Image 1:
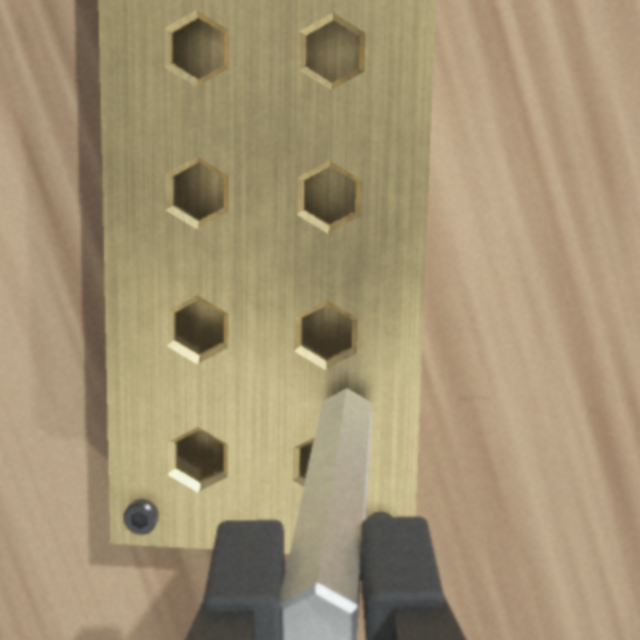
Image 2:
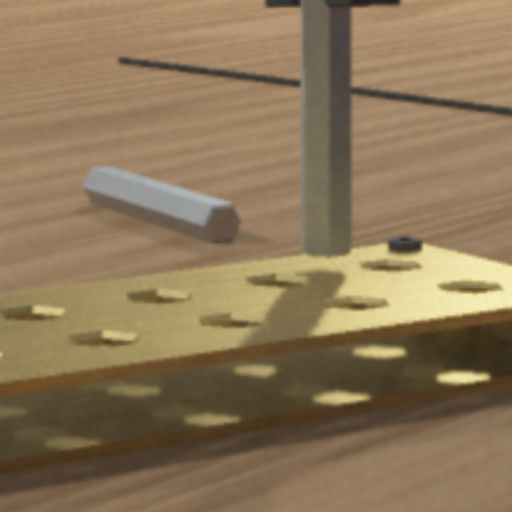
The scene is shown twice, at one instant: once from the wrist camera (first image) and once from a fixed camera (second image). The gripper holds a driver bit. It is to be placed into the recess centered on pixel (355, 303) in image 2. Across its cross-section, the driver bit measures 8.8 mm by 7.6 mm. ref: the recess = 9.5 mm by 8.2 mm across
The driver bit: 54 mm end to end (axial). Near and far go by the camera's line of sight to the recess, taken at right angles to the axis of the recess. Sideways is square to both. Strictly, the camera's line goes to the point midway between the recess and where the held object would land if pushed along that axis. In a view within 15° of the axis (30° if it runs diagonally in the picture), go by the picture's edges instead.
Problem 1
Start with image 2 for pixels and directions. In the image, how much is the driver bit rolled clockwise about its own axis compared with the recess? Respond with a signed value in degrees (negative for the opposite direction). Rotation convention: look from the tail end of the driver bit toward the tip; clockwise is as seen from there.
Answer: -2
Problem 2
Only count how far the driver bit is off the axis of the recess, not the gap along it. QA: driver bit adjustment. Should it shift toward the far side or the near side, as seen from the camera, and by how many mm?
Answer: Near side, 26.7 mm
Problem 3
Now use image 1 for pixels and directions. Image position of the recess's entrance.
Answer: [197, 329]
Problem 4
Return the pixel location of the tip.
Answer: [347, 413]
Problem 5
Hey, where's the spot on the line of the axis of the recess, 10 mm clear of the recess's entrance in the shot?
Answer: [182, 350]
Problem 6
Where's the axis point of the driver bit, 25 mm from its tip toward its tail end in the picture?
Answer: [336, 488]
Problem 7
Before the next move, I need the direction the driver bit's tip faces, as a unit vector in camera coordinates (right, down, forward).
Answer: [0.07, -0.15, 0.99]
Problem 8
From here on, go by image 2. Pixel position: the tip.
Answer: [326, 253]
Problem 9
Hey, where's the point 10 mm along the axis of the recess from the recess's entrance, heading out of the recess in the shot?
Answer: [356, 238]
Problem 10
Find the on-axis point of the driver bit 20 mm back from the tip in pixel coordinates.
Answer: [326, 130]
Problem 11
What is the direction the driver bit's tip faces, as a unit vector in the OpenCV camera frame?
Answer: [0.01, 0.99, 0.14]
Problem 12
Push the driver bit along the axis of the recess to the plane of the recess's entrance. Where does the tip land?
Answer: [326, 268]
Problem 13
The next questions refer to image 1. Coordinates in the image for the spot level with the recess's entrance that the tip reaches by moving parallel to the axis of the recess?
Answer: [347, 407]
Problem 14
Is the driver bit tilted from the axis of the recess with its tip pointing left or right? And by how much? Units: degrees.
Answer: 0°
